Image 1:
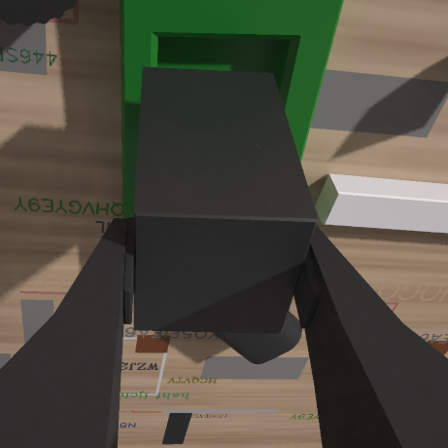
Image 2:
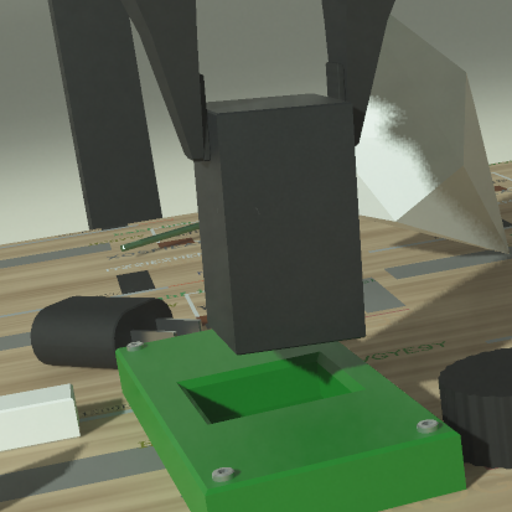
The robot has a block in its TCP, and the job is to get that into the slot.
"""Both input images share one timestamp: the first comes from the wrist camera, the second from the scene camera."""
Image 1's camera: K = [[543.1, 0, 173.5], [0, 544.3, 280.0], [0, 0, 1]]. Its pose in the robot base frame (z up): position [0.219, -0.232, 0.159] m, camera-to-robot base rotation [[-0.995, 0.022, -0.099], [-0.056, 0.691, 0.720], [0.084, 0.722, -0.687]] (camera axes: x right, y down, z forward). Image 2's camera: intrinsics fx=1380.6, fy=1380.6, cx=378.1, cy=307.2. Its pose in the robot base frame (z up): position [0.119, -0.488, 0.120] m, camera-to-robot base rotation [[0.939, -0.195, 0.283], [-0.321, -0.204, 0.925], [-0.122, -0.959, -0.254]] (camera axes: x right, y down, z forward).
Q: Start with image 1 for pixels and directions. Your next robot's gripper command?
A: Swing the block's rear end 4° to the right, pivoting on its tip. Move the block 0.0062 m to the right and 0.0021 m further from the camera. Then push it straight in.
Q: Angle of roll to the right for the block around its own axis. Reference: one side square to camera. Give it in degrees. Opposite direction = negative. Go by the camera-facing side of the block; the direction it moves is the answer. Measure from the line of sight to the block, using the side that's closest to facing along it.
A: 10
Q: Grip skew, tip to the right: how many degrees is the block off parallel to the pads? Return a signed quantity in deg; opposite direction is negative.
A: 0
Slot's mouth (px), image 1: (218, 104)
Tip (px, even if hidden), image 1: (201, 127)
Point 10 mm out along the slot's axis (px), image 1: (223, 121)
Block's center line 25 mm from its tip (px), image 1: (207, 182)
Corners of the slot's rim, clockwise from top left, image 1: (158, 39), (292, 42), (268, 157), (154, 157)
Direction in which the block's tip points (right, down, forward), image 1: [-0.01, -0.72, 0.69]
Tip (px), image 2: (284, 331)
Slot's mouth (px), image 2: (267, 385)
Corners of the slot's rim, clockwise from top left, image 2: (185, 382), (315, 354), (356, 388), (213, 420)
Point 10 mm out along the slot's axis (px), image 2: (262, 348)
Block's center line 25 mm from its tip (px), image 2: (277, 236)
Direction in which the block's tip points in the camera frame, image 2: [0.05, 0.97, 0.24]
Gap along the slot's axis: 0.0132 m
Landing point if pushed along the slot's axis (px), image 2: (291, 380)
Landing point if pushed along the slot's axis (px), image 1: (196, 103)
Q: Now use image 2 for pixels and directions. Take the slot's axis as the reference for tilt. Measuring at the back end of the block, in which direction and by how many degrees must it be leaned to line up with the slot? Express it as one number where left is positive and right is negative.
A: +4°
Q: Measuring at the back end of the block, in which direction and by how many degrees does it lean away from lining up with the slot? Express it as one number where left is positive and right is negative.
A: -4°
